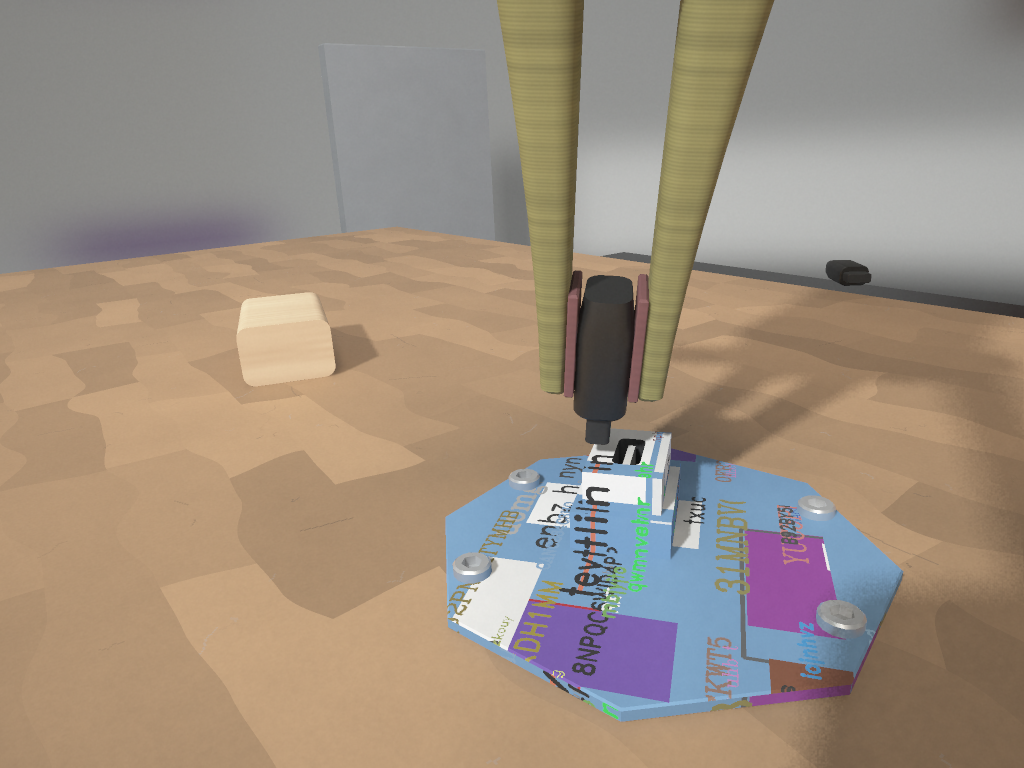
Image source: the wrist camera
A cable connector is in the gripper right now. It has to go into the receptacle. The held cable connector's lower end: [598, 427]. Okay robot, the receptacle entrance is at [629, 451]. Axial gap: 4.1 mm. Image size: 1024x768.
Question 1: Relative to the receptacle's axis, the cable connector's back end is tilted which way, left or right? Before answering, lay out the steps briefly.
Lower end at [598, 427]
20 mm back along its center line: [605, 337]
If it were straight, that would be at [597, 327]
The difference has a component of 8.0 px right
At about 5.6 px/mm, that's 8.0 / 5.6 = 1.4 mm
Its back end leans asin(1.4 / 20) = 4° that way, so its lower end points left
Answer: right
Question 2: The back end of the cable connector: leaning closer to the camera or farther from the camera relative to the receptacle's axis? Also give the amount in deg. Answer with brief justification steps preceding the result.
If it were straight, the cable connector would be seen about 67° from end-on
It's seen about 53° from end-on
Its back end leans 67 - 53 = 14° closer to the camera, so its lower end points farther from the camera
Answer: closer, 14 degrees
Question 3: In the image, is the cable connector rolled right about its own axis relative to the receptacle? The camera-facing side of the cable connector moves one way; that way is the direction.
yes
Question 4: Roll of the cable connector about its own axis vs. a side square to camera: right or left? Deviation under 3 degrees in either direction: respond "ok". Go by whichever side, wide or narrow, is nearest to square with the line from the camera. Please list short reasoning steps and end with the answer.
Across its lower end, its midline runs from [586, 426] to [610, 428]
Square to the camera, that would run from [586, 426] to [610, 428]
So it's rolled about 0°
Answer: ok
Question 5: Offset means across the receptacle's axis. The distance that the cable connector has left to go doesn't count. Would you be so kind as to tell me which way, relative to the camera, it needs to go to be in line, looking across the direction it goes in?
Toward the camera
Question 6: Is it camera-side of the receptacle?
No.
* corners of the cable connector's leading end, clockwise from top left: [588, 410], [610, 412], [609, 446], [584, 444]
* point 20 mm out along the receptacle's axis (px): [630, 351]
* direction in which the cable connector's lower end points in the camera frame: [0.01, 0.84, 0.55]
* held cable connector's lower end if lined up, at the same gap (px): [629, 431]
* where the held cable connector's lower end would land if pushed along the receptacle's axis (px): [598, 447]
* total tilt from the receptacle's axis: 14 degrees
